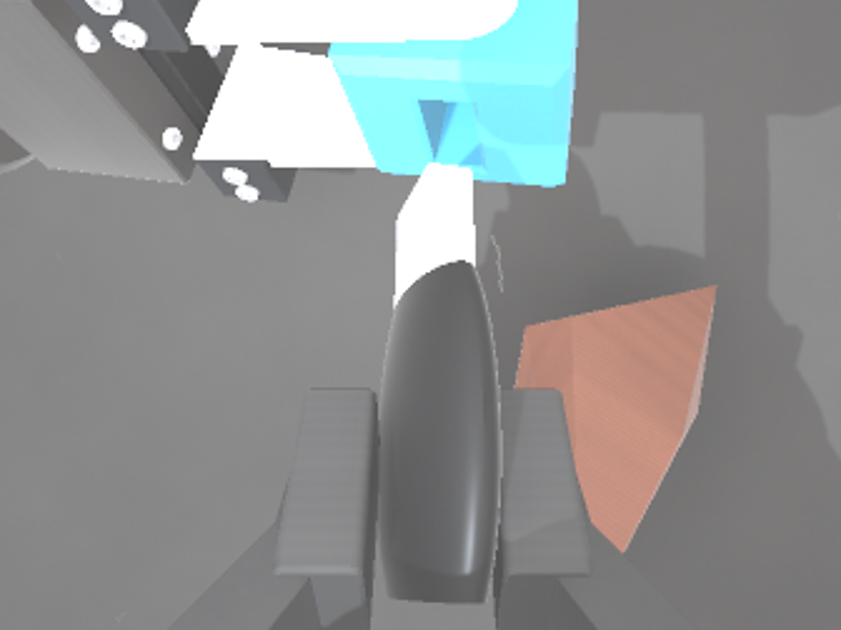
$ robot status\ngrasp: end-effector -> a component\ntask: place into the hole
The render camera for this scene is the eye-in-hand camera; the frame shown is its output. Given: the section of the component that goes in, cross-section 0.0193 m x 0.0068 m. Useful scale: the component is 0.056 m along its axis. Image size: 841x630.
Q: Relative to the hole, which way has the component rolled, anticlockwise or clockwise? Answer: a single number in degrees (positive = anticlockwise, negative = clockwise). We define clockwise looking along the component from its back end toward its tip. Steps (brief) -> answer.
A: Across its tip, its midline runs from [412, 190] to [451, 195]
Matched to the hole, that would run from [412, 194] to [451, 191]
So it's rolled about 25° clockwise
=> -25

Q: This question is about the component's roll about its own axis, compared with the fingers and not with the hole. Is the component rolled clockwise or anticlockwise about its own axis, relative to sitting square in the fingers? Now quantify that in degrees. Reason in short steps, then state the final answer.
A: Across its tip, its midline runs from [412, 190] to [451, 195]
Square in the fingers, that would run from [412, 192] to [452, 192]
So it's rolled about 17° clockwise
=> 17 deg clockwise

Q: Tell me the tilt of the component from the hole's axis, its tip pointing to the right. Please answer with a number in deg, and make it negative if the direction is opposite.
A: -10

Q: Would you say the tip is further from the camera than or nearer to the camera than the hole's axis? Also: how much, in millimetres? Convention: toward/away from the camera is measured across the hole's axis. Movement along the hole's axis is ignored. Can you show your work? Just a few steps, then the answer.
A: Tip at [432, 192], hole at [451, 138]
Gap along the axis ≈ 15.5 mm
Pushed straight in, it lands at [447, 114]
Its miss has a component of 23.5 px nearer to the camera
Scale that way ≈ 2.98 px/mm
Offset = 23.5 / 2.98 = 7.9 mm
=> 7.9 mm nearer

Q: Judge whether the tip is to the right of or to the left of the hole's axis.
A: left

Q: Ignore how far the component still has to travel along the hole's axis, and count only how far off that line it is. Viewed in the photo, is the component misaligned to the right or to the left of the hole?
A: Left

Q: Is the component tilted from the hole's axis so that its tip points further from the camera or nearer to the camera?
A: further

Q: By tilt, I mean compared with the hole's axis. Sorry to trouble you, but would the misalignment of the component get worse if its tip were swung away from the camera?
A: Yes
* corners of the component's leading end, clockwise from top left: [428, 162], [469, 168], [434, 219], [398, 214]
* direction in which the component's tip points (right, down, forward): [0.00, -0.86, 0.51]
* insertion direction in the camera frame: [0.17, -0.86, 0.48]
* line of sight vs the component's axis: 62 deg
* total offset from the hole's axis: 8.0 mm
